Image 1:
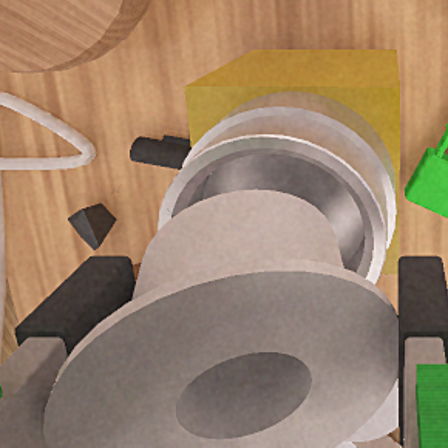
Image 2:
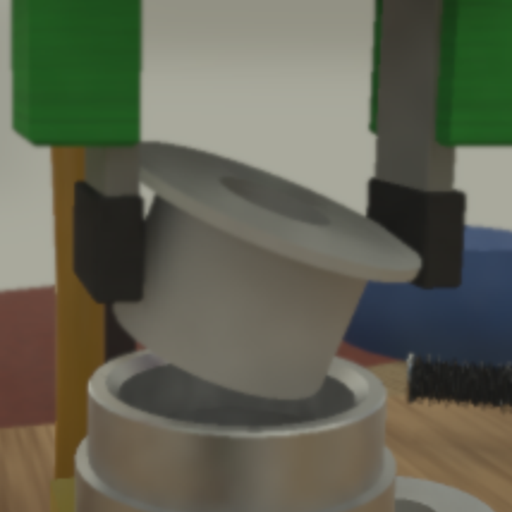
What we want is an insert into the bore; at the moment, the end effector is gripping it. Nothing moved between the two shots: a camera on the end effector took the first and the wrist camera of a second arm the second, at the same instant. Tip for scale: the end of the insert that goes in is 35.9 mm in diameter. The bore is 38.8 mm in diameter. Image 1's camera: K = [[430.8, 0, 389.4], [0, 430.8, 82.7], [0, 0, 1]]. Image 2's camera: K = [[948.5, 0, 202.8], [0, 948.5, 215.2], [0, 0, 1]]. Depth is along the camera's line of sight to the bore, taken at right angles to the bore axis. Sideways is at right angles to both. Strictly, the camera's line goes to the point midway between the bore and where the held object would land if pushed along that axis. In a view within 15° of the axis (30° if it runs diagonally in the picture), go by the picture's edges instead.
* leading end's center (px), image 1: [245, 265]
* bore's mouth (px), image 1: [272, 243]
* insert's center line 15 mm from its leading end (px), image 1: [246, 335]
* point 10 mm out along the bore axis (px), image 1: [258, 275]
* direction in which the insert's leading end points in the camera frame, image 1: [-0.30, -0.41, 0.86]
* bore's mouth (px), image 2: [236, 380]
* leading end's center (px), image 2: [218, 340]
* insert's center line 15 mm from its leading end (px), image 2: [252, 256]
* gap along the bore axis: 7.0 mm
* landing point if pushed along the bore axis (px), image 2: [217, 382]
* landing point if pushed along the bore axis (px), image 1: [256, 243]
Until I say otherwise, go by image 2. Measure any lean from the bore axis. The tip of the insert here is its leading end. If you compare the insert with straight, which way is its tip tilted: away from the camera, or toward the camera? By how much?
Away from the camera, 5.4 degrees
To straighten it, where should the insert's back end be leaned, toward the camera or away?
It should be leaned away from the camera.
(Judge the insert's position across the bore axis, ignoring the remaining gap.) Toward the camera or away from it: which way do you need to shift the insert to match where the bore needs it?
Away
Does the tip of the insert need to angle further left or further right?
Further right
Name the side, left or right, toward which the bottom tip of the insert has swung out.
left
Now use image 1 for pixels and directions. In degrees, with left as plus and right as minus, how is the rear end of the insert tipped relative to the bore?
-20.6°
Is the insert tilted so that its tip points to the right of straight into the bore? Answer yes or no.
no
